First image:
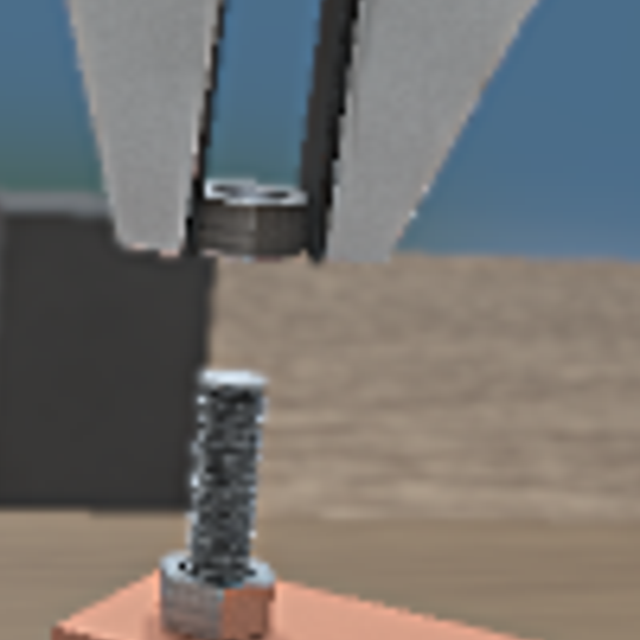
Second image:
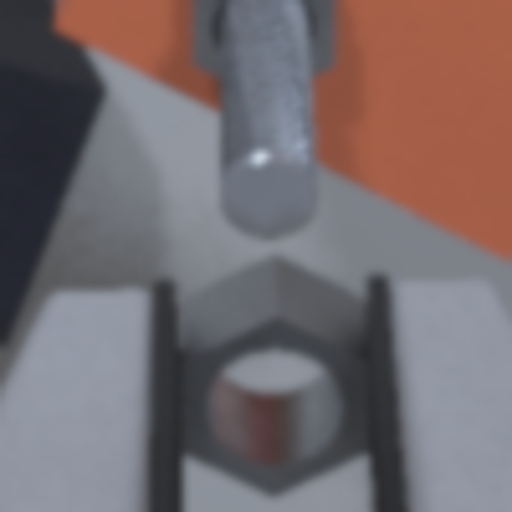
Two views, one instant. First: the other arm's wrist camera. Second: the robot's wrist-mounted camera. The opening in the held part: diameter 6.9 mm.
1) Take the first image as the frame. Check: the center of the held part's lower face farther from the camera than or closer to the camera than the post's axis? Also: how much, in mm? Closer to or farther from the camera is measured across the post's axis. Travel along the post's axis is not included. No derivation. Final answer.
0 mm

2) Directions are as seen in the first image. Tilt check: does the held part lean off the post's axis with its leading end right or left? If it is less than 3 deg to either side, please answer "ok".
ok
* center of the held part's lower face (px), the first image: [245, 250]
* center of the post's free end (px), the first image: [234, 377]
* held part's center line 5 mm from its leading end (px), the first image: [250, 194]
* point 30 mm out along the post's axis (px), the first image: [263, 40]
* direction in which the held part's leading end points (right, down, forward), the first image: [-0.07, 0.99, 0.16]
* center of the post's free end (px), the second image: [269, 199]
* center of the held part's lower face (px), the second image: [272, 338]
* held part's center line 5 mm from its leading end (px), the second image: [274, 407]
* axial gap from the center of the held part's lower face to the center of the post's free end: 11 mm
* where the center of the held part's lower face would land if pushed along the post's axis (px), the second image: [268, 199]
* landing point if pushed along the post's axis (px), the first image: [234, 377]

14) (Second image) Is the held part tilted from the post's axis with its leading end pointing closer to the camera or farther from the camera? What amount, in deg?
0 deg
